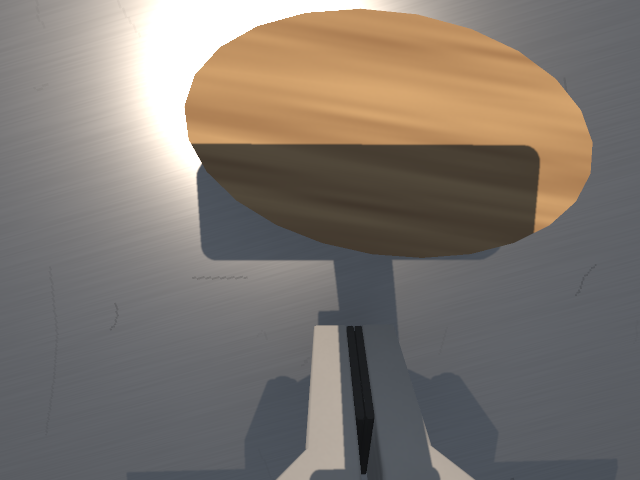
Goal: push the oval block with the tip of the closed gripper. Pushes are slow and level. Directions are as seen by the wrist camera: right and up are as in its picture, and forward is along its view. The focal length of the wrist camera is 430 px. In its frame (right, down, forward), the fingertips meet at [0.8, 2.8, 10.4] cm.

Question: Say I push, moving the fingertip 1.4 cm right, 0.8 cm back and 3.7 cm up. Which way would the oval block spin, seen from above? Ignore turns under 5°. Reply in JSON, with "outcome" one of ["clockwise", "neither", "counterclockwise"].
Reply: {"outcome": "counterclockwise"}
